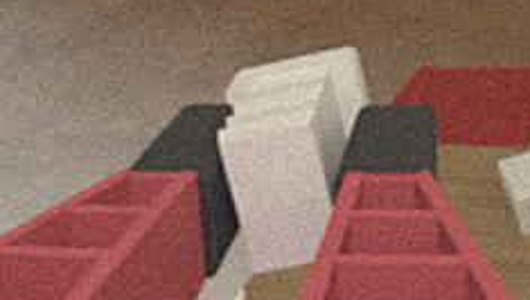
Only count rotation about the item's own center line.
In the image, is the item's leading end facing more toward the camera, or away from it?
away
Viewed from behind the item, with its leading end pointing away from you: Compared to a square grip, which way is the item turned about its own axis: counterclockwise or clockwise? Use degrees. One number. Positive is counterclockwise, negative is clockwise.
12
